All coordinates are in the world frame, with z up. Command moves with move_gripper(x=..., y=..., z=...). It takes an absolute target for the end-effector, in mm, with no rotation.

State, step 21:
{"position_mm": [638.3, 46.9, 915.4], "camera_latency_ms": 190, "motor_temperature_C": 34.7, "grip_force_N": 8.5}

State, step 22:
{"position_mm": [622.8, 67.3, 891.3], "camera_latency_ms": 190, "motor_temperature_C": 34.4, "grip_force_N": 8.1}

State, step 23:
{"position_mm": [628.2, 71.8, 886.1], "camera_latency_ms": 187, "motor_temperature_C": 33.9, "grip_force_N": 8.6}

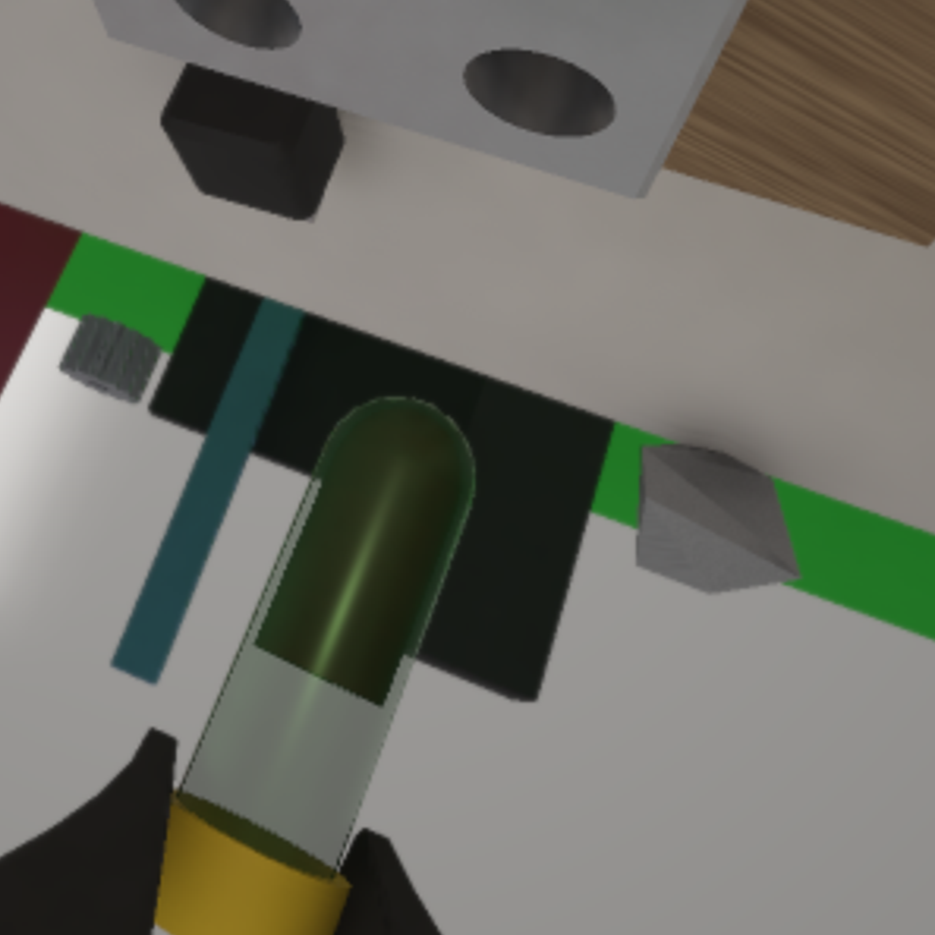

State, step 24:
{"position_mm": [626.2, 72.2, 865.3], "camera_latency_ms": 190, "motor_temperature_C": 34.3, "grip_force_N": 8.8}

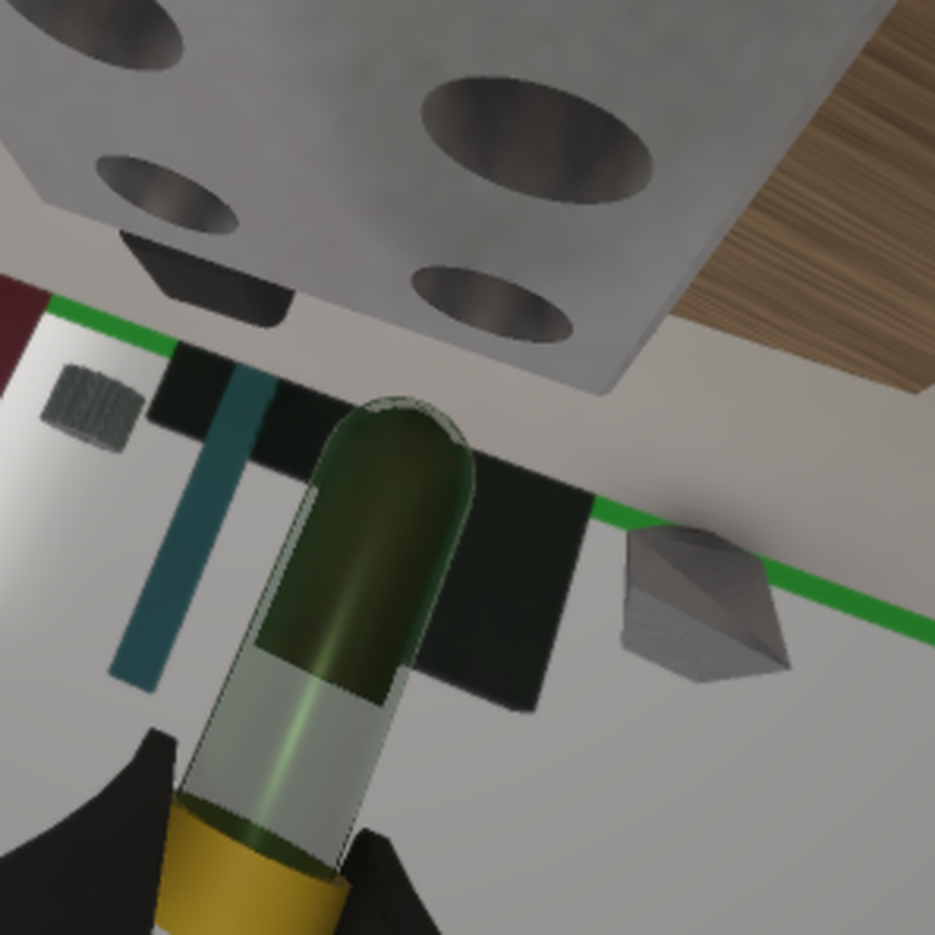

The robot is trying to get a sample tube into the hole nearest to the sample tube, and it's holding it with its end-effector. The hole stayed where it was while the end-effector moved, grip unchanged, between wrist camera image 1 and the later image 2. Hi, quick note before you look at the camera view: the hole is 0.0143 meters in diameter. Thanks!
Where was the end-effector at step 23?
[628.2, 71.8, 886.1]
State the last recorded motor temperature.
34.3 C
